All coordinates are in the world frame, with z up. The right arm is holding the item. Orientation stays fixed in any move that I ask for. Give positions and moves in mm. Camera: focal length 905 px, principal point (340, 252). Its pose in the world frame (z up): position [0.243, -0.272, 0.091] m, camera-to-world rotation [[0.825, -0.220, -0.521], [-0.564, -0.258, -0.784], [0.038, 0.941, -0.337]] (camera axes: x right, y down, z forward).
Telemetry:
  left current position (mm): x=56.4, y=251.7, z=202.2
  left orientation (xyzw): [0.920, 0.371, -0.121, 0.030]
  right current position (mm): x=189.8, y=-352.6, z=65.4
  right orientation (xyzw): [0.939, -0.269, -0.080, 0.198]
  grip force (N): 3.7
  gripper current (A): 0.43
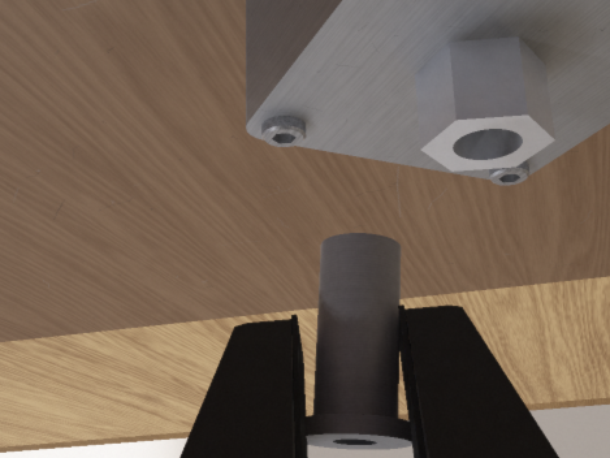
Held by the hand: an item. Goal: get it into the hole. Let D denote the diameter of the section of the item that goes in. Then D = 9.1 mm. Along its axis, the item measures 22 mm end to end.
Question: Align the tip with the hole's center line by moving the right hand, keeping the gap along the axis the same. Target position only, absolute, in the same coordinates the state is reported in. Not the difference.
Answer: x=197.5, y=-373.4, z=65.4
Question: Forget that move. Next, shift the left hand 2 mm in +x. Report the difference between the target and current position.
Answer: x=2.0, y=0.0, z=0.0
